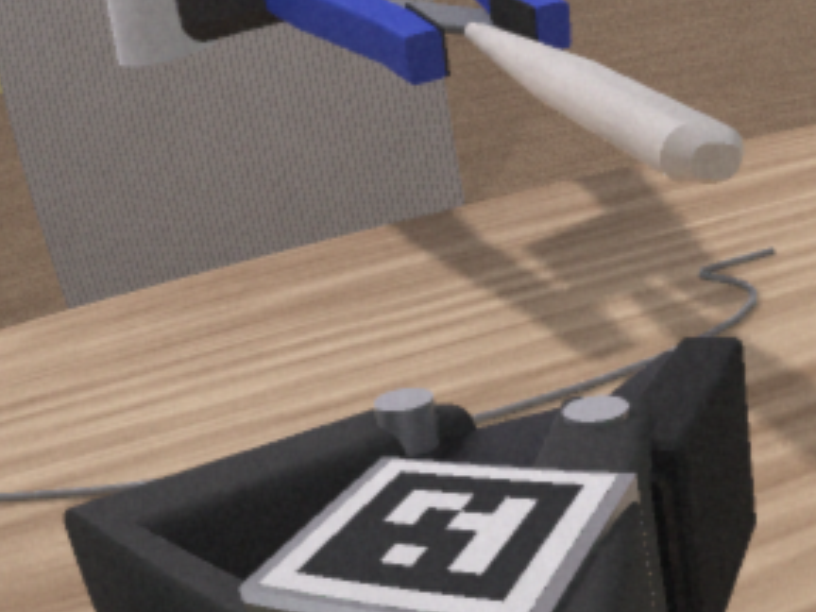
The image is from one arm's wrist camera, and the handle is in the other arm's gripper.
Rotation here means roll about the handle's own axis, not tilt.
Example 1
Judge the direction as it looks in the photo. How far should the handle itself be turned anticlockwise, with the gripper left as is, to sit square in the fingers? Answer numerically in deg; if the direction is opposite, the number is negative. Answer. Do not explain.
18.2
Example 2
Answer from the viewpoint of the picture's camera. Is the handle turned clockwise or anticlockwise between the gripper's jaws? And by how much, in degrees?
clockwise, 18.2 degrees
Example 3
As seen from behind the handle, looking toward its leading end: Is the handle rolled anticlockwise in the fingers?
yes
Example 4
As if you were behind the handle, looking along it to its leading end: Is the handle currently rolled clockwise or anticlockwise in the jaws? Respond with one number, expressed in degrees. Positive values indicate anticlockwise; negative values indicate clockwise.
18.2
